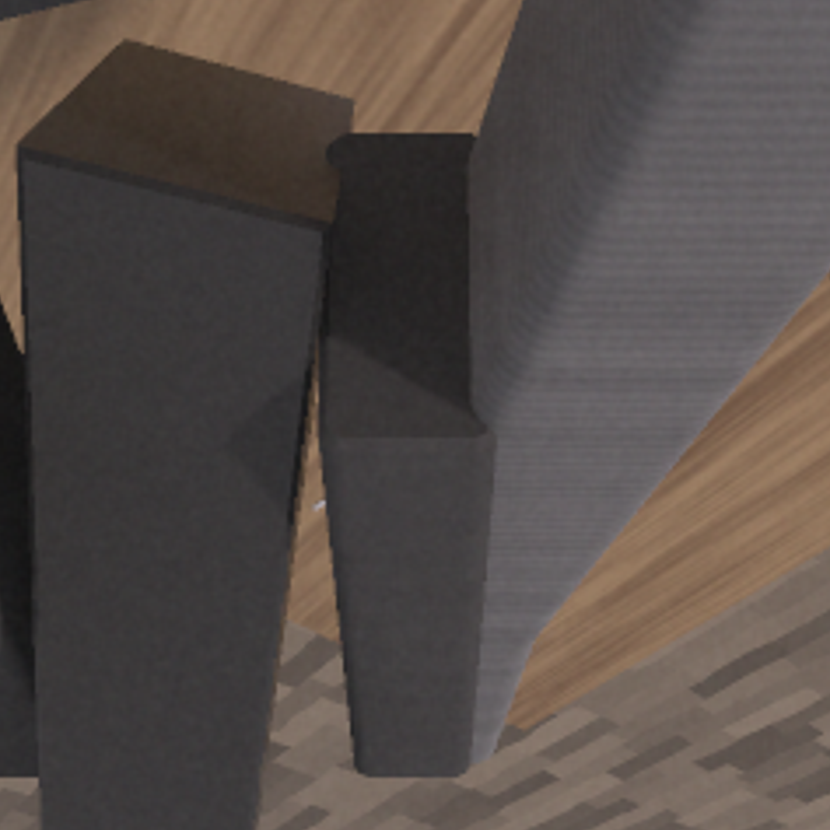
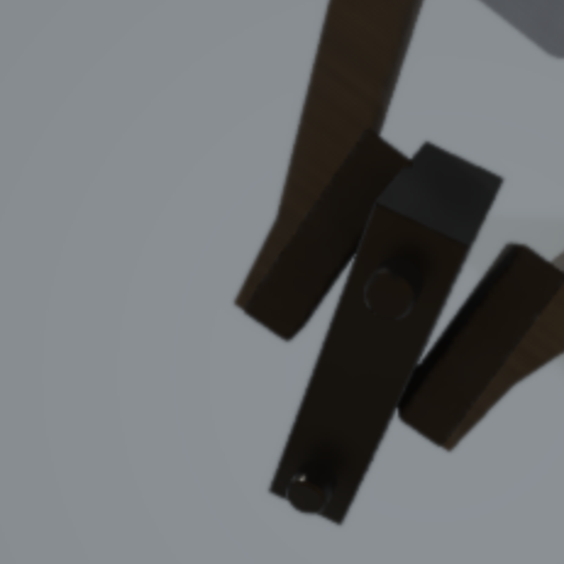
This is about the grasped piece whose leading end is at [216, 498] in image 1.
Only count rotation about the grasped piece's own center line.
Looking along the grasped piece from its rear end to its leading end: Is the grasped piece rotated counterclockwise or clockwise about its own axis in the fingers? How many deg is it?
Clockwise, 11.9°
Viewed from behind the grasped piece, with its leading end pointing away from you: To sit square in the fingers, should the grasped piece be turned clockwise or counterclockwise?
Counterclockwise
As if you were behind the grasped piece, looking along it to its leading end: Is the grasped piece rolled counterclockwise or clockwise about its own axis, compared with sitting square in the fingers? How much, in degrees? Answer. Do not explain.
Clockwise, 11.9°
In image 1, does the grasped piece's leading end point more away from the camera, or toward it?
Away
